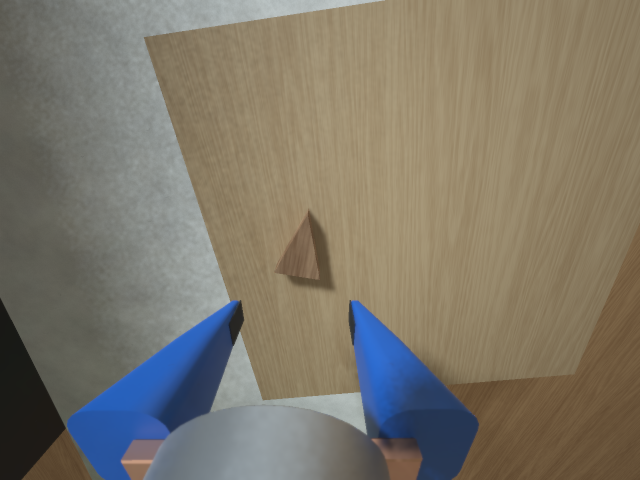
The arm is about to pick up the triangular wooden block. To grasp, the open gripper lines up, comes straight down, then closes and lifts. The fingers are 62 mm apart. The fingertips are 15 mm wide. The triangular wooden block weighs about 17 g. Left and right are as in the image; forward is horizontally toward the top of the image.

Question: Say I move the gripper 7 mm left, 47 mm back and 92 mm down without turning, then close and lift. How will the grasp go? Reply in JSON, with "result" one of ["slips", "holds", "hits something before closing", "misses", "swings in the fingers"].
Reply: {"result": "misses"}

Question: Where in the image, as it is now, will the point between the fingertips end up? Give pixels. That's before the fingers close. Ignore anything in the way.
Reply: [298, 286]

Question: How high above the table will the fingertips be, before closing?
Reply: 14 mm
